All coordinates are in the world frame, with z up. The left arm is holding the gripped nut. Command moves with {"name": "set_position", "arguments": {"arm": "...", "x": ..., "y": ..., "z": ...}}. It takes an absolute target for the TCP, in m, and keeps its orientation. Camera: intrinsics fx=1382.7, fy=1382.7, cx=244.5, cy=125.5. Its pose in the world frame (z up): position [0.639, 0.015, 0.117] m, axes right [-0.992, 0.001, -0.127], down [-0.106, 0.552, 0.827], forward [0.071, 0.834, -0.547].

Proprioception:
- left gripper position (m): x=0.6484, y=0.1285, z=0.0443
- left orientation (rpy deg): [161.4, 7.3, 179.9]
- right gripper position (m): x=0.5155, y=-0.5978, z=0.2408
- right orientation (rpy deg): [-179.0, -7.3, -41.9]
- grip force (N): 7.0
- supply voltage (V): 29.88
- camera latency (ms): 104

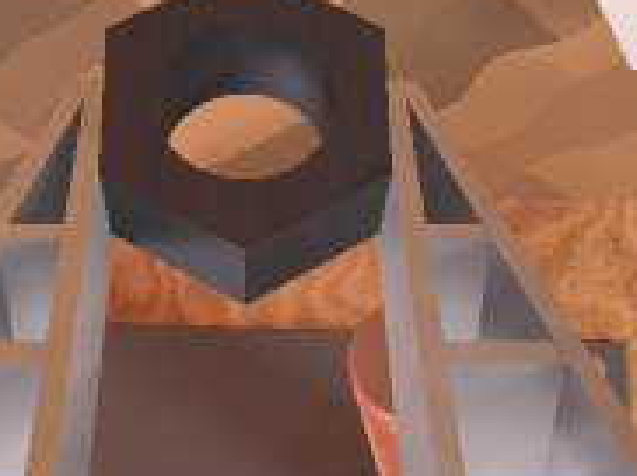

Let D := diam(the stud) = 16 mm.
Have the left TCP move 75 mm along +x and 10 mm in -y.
{"name": "set_position", "arguments": {"arm": "left", "x": 0.7234, "y": 0.1185, "z": 0.0443}}
